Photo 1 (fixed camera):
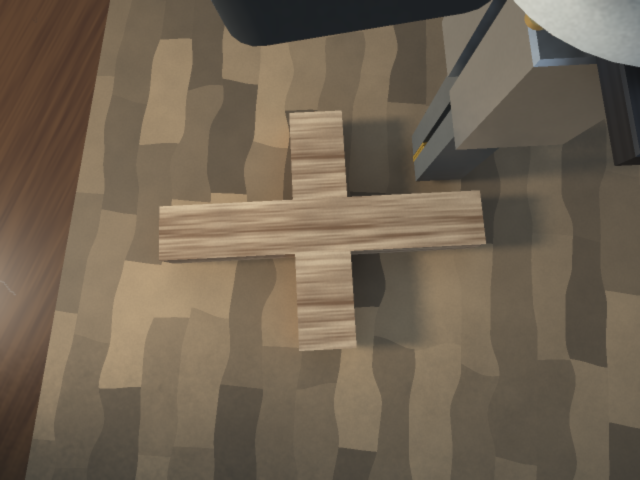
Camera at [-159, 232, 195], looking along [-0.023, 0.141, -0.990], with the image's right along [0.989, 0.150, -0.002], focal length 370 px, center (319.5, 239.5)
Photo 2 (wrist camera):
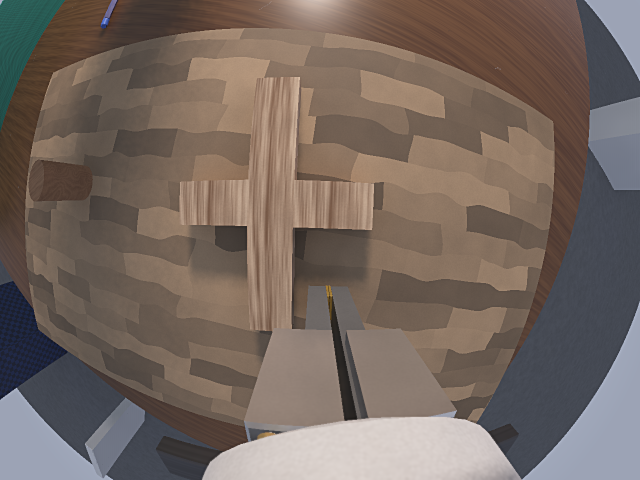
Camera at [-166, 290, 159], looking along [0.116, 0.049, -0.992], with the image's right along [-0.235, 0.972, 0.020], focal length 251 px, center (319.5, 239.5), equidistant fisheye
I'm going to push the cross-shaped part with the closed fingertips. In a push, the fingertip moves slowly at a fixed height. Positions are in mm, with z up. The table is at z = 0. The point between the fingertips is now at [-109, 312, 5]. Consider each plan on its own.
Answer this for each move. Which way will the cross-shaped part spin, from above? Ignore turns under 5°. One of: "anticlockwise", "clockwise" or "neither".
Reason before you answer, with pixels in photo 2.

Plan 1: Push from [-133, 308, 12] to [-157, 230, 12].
Center of mass: [272, 203]
Path: [330, 269] to [216, 201]
Looking along the push, its line passes 16 mm left of the center of mass.
Pushing on the left turns it clockwise.
Answer: clockwise

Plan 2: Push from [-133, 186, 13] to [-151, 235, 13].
Center of mass: [272, 203]
Path: [154, 225] to [221, 213]
Looking along the push, its line passes 2 mm right of the center of mass.
That leaves almost no lever to turn it.
Answer: neither

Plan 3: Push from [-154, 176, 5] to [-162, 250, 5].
Center of mass: [272, 203]
Path: [154, 192] to [250, 200]
Looking along the push, its line passes 1 mm left of the center of mass.
That leaves almost no lever to turn it.
Answer: neither

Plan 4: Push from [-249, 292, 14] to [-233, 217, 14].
Center of mass: [272, 203]
Path: [349, 84] to [228, 85]
Looking along the push, its line passes 78 mm right of the center of mass.
Pushing on the right turns it counterclockwise.
Answer: anticlockwise

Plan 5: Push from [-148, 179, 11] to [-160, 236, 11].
Center of mass: [272, 203]
Path: [151, 201] to [226, 199]
Looking along the push, its line passes 2 mm left of the center of mass.
That leaves almost no lever to turn it.
Answer: neither

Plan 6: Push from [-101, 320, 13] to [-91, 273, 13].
Center of mass: [272, 203]
Path: [335, 320] to [261, 317]
Looking along the push, its line passes 72 mm left of the center of mass.
Pushing on the left turns it clockwise.
Answer: clockwise

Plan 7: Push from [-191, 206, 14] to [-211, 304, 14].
Center of mass: [272, 203]
Path: [194, 143] to [354, 142]
Looking along the push, its line passes 38 mm left of the center of mass.
Pushing on the left turns it clockwise.
Answer: clockwise

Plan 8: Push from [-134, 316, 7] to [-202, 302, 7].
Center of mass: [272, 203]
Path: [342, 268] to [346, 156]
Looking along the push, its line passes 44 mm right of the center of mass.
Pushing on the right turns it counterclockwise.
Answer: anticlockwise
